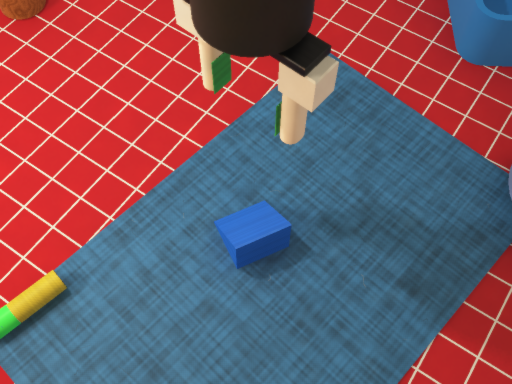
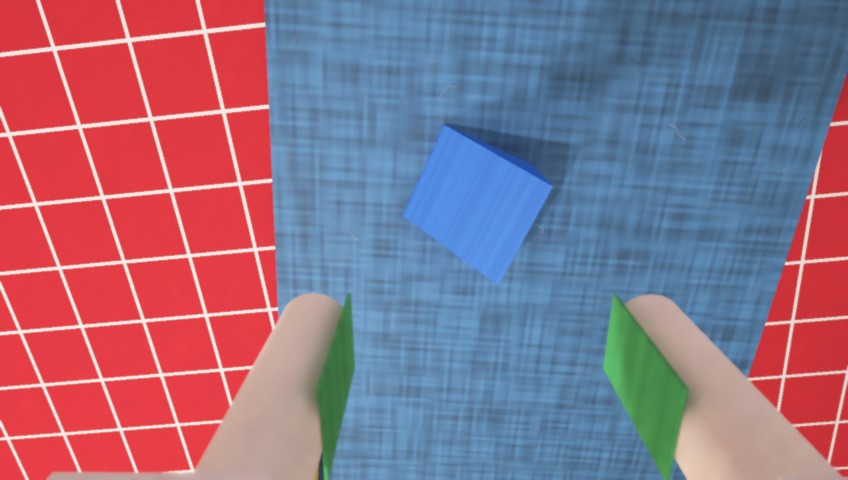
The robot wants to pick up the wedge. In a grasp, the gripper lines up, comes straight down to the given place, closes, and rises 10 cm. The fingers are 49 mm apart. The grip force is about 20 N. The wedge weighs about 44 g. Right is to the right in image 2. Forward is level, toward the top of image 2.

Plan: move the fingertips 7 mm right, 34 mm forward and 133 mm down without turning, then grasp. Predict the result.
The fingers miss it, and close on air.
